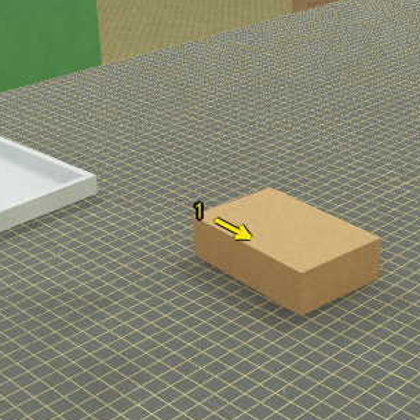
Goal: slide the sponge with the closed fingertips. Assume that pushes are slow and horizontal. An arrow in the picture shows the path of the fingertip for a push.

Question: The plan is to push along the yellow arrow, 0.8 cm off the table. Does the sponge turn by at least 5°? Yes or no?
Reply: No
